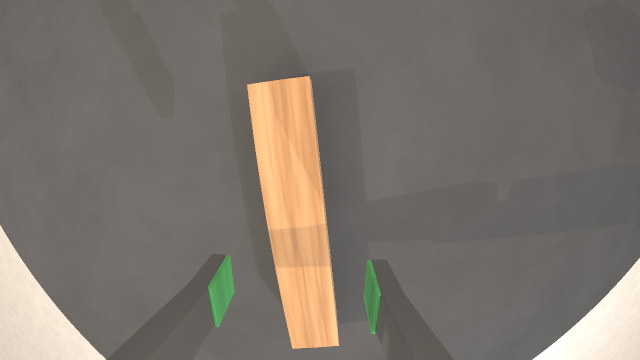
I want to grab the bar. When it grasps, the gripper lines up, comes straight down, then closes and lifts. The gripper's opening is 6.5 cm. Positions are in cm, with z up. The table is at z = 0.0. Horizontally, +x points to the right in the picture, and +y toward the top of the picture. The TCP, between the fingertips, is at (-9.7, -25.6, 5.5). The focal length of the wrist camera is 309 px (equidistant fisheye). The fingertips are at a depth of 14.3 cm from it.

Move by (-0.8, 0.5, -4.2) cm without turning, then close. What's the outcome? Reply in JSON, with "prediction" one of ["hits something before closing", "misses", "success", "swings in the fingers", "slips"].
{"prediction": "success"}
